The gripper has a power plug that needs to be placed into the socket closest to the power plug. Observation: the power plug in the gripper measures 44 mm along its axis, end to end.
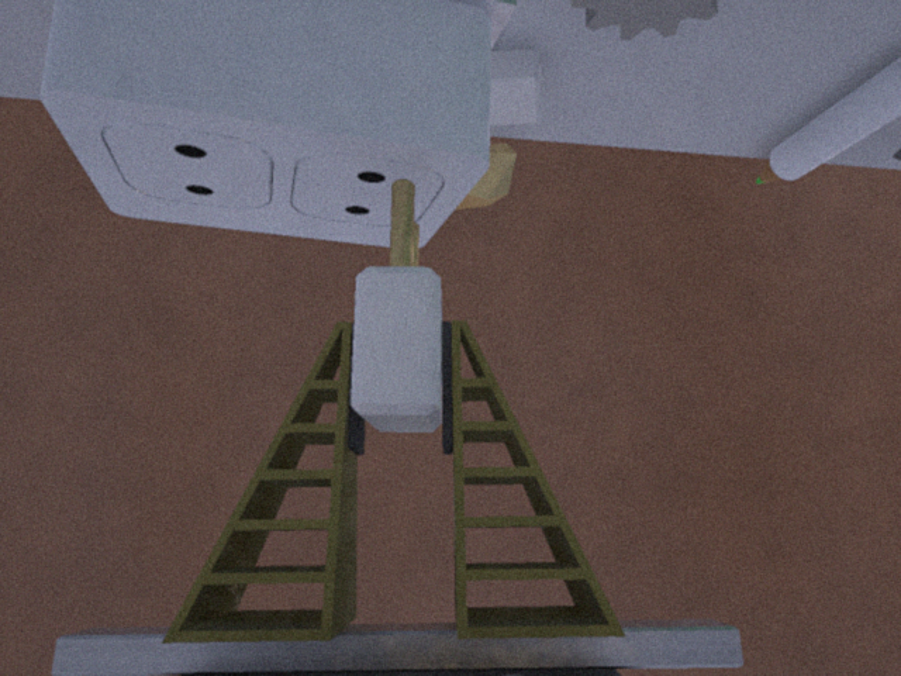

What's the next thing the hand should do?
Tilt the power plug's rear end 3.5 degrees away from the camera, pivoting on its tip. Twist it 16.2 degrees clockwise, as seen from its rear end. Shift the power plug 8.9 mm left and 6.7 mm away from the camera. Then guide it straight in.
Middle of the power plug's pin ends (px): x=406, y=204
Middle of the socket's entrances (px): x=363, y=194
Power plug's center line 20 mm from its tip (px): x=404, y=299
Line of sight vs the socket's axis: 68.0 degrees
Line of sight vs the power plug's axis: 65.1 degrees
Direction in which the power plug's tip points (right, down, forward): [0.01, -0.97, 0.24]
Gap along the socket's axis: 4.1 mm
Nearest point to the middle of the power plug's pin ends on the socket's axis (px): x=362, y=213
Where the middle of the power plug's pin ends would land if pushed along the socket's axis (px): x=407, y=185
